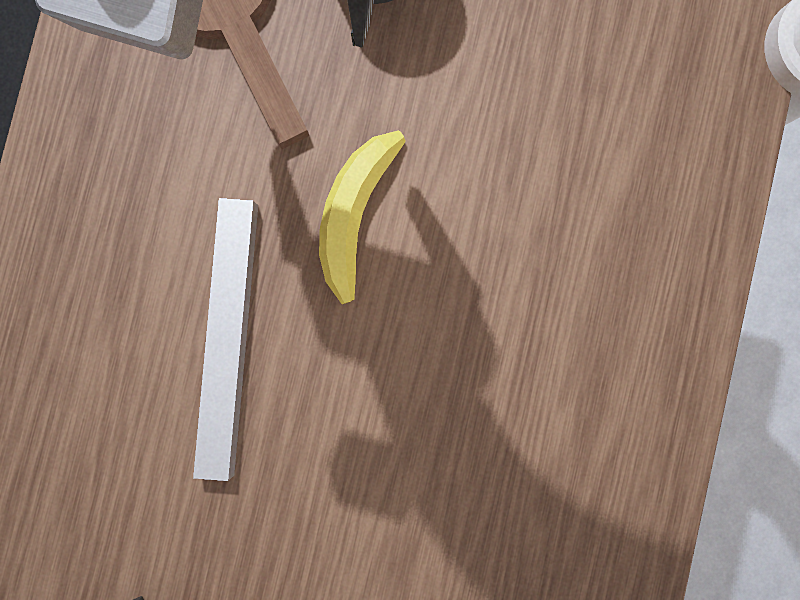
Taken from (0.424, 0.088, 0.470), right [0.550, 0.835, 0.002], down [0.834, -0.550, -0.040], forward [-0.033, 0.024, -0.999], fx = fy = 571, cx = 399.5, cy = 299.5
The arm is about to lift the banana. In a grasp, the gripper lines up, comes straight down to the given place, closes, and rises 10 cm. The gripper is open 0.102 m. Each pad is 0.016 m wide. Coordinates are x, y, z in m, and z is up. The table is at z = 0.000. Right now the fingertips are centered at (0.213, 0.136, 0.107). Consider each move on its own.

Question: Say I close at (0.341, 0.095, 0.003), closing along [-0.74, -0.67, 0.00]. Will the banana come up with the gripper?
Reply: Yes.

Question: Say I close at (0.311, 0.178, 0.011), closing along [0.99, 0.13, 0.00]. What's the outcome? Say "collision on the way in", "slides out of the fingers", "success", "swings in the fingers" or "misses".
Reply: slides out of the fingers

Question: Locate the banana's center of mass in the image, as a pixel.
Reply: (351, 209)

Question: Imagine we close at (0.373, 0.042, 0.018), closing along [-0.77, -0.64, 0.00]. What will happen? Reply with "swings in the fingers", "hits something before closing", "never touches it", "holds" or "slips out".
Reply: never touches it

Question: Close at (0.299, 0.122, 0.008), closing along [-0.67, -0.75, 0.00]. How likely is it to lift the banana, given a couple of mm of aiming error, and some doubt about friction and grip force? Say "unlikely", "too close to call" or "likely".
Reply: likely
